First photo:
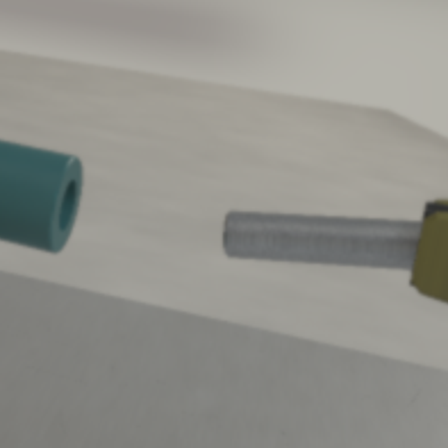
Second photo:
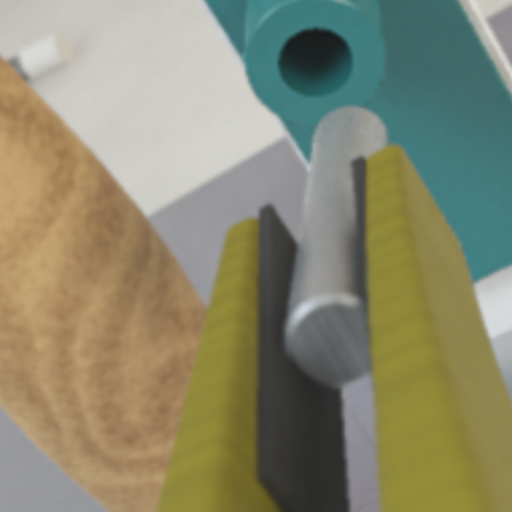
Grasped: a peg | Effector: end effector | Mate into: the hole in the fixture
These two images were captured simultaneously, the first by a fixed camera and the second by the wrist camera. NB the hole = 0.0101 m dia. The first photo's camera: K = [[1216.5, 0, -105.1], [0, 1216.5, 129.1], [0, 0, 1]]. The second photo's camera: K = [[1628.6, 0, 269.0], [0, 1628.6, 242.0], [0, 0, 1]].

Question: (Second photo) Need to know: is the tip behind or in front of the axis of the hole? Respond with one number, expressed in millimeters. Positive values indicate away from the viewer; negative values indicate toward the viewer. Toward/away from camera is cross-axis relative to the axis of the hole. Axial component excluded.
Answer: -2.3
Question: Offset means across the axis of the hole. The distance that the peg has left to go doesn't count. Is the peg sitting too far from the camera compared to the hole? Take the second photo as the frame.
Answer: No
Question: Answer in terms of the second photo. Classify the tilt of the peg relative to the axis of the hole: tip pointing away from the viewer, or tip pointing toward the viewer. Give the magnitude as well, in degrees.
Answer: Away, 9°
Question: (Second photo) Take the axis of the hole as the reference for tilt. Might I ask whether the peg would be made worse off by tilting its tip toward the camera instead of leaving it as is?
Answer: No
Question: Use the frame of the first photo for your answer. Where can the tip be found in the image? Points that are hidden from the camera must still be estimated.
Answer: (226, 233)
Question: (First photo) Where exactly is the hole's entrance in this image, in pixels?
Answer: (67, 205)
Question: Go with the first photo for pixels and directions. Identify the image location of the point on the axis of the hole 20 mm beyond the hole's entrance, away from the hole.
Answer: (172, 229)
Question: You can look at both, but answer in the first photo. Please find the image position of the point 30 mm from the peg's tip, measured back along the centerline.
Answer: (403, 244)
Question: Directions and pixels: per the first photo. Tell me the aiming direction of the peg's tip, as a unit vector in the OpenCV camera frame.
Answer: [-0.92, -0.03, 0.39]
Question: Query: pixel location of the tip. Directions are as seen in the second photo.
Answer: (351, 140)
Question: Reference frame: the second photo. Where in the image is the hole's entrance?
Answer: (315, 62)
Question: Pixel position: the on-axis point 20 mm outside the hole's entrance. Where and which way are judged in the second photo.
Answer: (319, 127)
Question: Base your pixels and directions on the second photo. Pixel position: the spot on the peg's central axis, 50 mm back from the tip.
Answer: (338, 308)
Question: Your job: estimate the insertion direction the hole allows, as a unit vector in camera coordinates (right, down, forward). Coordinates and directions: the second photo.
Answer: [0.00, -0.49, 0.87]
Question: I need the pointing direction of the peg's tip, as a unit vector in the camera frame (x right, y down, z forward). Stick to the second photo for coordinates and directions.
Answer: [0.07, -0.35, 0.93]
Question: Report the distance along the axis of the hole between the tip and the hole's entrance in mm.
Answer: 28.9 mm
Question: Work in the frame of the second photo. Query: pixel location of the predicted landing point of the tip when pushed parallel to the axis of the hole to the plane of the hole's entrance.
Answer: (341, 44)
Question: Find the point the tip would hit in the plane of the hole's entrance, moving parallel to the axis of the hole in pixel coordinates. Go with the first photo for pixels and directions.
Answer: (74, 199)
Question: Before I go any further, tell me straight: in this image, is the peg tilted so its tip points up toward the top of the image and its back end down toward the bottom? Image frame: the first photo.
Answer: No
